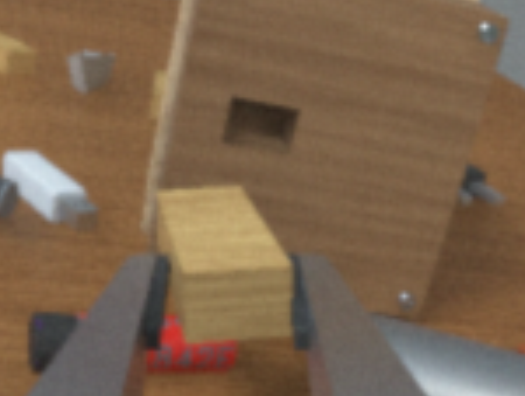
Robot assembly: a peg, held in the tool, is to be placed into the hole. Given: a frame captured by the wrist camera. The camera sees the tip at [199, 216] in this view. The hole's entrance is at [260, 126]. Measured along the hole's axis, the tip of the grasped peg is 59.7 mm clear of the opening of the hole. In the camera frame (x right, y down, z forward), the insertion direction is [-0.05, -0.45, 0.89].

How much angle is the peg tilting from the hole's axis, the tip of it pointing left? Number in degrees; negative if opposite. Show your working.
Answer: Tip at [199, 216]
30 mm back along its center line: [220, 265]
If it were straight, that would be at [202, 278]
The difference has a component of 20.6 px right
At about 5.45 px/mm, that's 20.6 / 5.45 = 3.8 mm
Its tail end leans asin(3.8 / 30) = 7° that way, so its tip points left
Final answer: 7
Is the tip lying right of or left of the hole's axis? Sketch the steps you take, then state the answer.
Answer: Tip at [199, 216], hole at [260, 126]
Gap along the axis ≈ 59.7 mm
Pushed straight in, it lands at [194, 134]
Its miss has a component of 66.3 px left
Scale that way ≈ 3.63 px/mm
Offset = 66.3 / 3.63 = 18.3 mm
Final answer: left
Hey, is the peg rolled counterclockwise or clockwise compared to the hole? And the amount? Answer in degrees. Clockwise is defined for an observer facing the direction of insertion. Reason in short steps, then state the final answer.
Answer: Across its tip, its midline runs from [157, 218] to [240, 213]
Matched to the hole, that would run from [158, 210] to [239, 221]
So it's rolled about 12° counterclockwise
Final answer: 12 deg counterclockwise
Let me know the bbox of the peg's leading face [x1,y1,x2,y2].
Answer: [156, 186, 240, 246]
